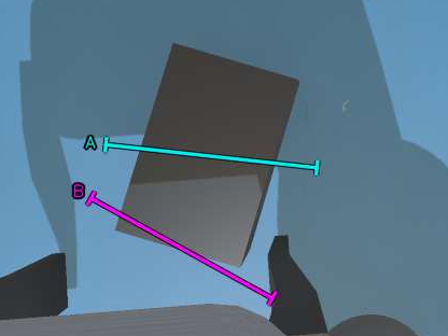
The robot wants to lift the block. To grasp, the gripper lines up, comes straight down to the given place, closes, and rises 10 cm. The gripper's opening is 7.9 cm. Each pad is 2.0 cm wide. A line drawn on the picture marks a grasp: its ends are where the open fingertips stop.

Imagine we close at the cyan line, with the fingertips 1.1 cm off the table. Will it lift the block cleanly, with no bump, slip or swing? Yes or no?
Yes
